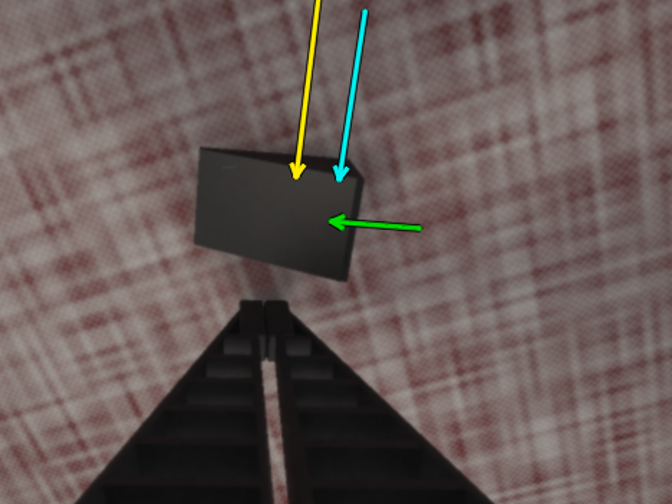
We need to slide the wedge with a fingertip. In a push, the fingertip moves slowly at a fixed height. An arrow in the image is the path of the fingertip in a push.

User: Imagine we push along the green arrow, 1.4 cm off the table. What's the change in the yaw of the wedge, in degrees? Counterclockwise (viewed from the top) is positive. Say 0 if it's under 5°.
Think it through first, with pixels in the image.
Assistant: The push goes from (419, 228) to (331, 221).
In the image, it goes mostly left.
The center of mass is at (290, 210). Projected to the push's height, it's at (292, 218).
The push's line passes through the center of mass.
Pushing left, through the center of mass, slides it with almost no turn.
Answer: 0
